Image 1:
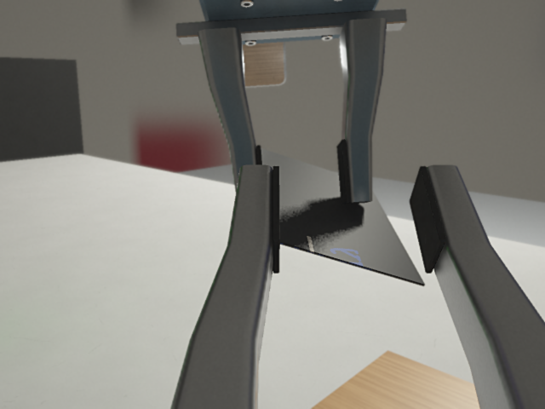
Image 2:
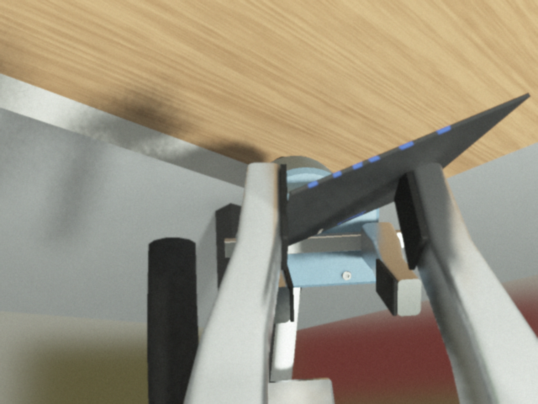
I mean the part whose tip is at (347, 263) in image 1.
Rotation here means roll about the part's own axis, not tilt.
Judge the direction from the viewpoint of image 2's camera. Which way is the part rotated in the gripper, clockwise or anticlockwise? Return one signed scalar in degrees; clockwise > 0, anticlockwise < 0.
-23
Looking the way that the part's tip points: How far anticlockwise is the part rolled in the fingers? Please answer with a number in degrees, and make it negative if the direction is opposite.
23
